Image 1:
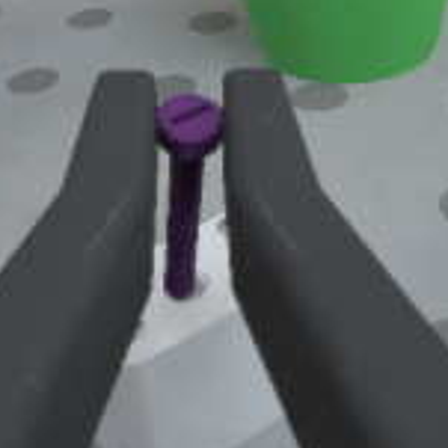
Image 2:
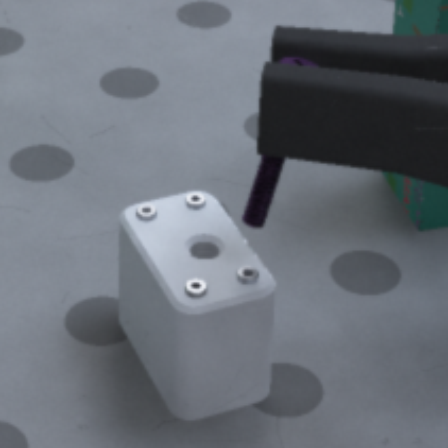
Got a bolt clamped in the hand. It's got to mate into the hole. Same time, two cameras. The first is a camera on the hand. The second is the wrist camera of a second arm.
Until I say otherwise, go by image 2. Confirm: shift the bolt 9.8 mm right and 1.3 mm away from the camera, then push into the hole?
Not yet. That move goes the wrong way. Swing the bolt's tail end 14° left and 8° towards the camera, pivoting on its bottom. Move the bolt 9.8 mm left and 1.3 mm away from the camera. Then guide it straight in.
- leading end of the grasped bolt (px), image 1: [178, 287]
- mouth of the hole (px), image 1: [184, 284]
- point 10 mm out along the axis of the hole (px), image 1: [177, 235]
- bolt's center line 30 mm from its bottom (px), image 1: [188, 147]
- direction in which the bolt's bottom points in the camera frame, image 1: [-0.05, 0.83, 0.56]
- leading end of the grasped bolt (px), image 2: [252, 222]
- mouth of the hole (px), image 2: [204, 246]
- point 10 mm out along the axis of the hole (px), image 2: [205, 206]
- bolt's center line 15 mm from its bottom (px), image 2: [273, 159]
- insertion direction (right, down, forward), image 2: [-0.03, 0.91, 0.41]
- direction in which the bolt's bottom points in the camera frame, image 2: [-0.27, 0.92, 0.28]
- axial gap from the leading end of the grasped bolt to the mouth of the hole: 7.5 mm
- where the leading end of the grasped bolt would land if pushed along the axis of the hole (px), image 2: [251, 252]
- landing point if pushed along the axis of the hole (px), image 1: [184, 326]
